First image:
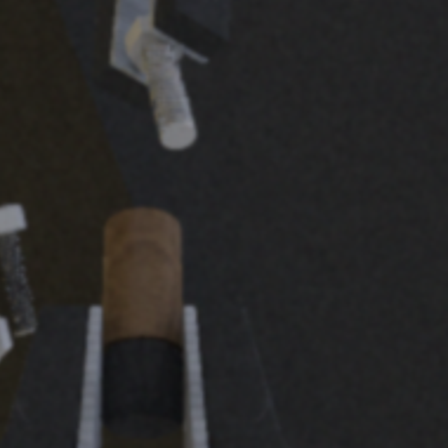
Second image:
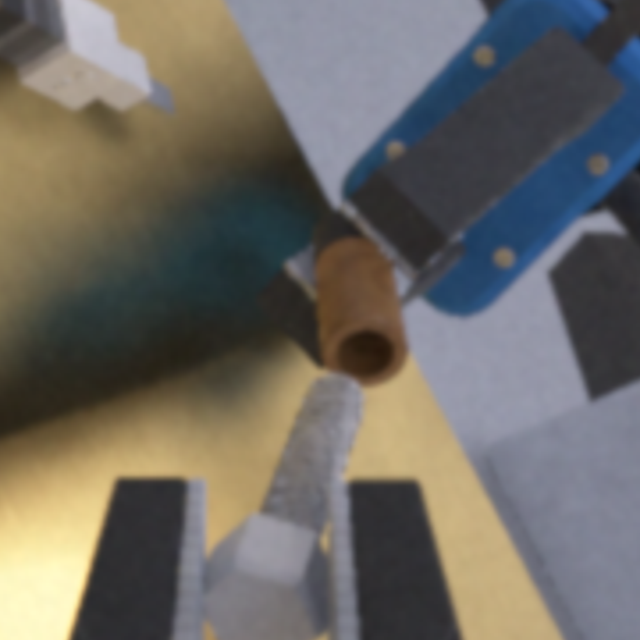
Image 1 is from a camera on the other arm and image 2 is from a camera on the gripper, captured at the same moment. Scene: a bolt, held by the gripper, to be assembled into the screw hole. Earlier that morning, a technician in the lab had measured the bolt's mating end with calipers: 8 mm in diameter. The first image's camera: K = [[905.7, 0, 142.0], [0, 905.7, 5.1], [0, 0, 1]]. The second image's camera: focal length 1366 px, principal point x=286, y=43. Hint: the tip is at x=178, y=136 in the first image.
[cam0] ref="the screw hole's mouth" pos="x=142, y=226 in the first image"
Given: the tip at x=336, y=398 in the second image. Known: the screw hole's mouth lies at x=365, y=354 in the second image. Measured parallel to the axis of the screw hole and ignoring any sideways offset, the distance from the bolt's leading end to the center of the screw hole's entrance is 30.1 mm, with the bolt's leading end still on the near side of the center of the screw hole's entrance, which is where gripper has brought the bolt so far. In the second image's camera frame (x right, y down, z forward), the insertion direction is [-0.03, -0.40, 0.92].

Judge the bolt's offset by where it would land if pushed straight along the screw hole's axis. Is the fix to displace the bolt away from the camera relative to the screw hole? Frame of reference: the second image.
Yes
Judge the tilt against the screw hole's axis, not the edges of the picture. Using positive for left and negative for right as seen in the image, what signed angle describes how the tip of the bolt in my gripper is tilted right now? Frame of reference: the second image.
-15°
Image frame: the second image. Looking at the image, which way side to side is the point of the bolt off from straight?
Right
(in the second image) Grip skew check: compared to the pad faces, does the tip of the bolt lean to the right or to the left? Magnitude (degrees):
14° right
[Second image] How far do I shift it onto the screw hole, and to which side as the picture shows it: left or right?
4.8 mm to the right
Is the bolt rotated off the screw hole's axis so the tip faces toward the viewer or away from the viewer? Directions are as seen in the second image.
Away
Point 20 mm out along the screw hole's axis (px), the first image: x=142, y=134
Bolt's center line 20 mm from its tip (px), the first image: x=164, y=79
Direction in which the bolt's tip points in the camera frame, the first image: [0.13, 0.53, -0.83]
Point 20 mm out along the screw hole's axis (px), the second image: x=377, y=440
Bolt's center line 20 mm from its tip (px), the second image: x=300, y=498
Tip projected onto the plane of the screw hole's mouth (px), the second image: x=323, y=269
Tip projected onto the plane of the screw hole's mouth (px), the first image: x=182, y=265
